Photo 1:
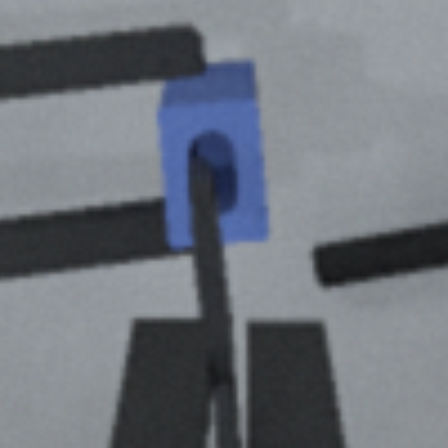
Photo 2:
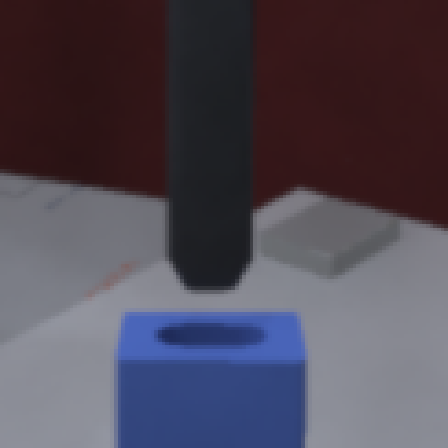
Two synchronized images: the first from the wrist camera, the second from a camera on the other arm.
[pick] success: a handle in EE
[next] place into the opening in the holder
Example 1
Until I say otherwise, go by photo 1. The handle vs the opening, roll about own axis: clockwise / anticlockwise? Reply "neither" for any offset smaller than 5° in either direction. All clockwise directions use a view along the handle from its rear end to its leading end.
neither
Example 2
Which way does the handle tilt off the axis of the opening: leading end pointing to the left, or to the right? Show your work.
Leading end at (201, 184)
50 mm back along its center line: (211, 275)
If it were straight, that would be at (194, 277)
The difference has a component of 16.9 px to the right
At about 7.15 px/mm, that's 16.9 / 7.15 = 2.4 mm
Its rear end leans asin(2.4 / 50) = 3° that way, so its leading end points to the left
So: Left
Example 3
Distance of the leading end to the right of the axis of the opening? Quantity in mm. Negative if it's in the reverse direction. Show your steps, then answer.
Leading end at (201, 184), opening at (213, 173)
Gap along the axis ≈ 7.3 mm
Pushed straight in, it lands at (202, 173)
Its miss has a component of 10.9 px to the left
Scale that way ≈ 5.63 px/mm
Offset = 10.9 / 5.63 = 1.9 mm
So: -1.9
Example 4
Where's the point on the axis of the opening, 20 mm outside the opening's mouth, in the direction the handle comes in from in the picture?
(211, 204)
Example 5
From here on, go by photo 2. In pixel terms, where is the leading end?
(210, 288)
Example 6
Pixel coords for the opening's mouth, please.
(211, 334)
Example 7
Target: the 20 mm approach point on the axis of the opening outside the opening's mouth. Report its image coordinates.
(212, 193)
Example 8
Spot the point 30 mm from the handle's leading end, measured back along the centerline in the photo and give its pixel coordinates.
(211, 66)
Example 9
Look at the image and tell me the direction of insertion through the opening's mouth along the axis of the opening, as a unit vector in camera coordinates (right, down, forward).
[-0.01, 0.99, 0.16]
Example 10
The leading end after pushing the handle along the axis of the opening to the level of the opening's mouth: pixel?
(209, 340)
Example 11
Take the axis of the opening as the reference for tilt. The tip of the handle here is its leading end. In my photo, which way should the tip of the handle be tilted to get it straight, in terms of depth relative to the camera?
Away from the camera
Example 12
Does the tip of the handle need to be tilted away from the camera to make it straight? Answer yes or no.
yes
